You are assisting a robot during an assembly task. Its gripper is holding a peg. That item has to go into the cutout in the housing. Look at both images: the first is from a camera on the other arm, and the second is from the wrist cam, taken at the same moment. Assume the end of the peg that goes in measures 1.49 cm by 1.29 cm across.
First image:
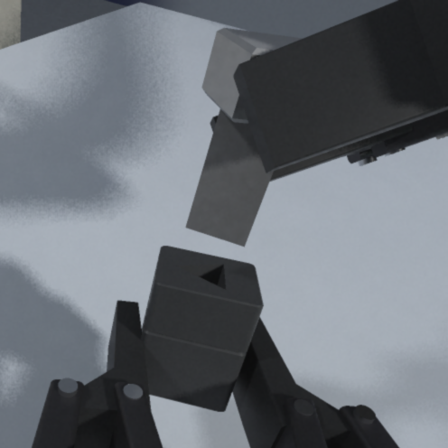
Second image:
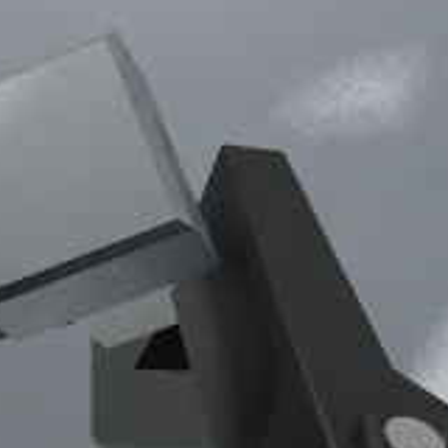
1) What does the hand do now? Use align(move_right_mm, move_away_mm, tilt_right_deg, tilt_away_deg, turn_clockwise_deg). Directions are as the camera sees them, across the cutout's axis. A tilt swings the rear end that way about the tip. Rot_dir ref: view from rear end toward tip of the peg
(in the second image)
align(3.2, -2.2, 7, -1, 19)
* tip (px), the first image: x=217, y=229
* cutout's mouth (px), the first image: x=208, y=272
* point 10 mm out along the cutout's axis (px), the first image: x=218, y=239
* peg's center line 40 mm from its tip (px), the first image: x=274, y=63
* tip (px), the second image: x=155, y=289
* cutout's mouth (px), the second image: x=199, y=333
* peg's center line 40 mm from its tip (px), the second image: x=56, y=178
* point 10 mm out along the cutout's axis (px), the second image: x=193, y=310
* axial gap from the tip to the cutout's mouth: 14.0 mm
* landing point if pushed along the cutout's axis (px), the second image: x=167, y=322
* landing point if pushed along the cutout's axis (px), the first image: x=203, y=277

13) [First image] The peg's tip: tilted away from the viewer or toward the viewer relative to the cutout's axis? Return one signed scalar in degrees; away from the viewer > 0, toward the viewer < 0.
+7

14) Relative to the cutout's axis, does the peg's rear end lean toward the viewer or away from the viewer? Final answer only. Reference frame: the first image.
toward

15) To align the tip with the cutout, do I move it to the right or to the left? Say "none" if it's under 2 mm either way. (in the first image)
none
